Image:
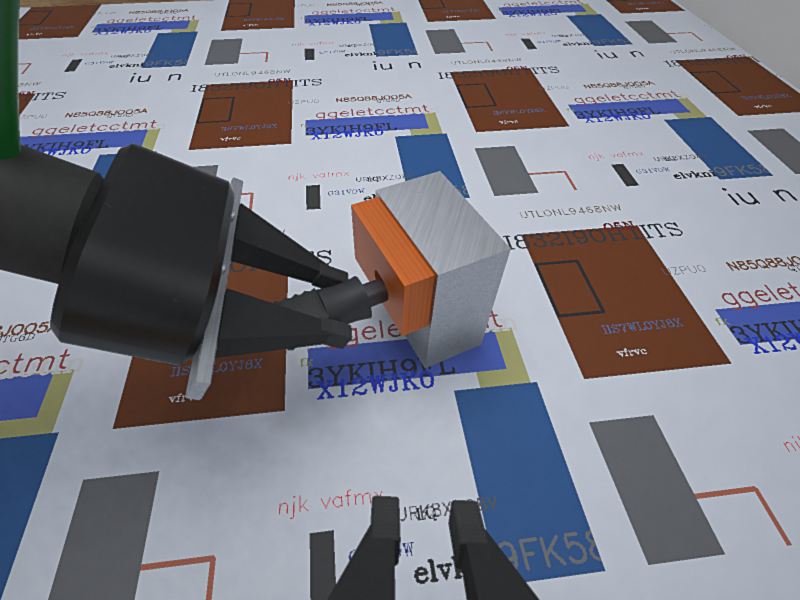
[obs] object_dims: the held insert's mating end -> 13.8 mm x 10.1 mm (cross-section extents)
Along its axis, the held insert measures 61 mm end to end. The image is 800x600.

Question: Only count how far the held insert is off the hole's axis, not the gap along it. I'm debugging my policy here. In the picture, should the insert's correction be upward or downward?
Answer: Upward
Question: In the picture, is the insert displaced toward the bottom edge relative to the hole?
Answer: Yes
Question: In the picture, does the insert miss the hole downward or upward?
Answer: It misses downward in the picture.
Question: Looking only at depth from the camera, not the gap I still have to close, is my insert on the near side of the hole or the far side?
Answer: It's on the near side.
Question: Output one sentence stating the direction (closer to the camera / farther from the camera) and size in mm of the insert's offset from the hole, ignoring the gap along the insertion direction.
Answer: The insert is 6 mm closer to the camera.
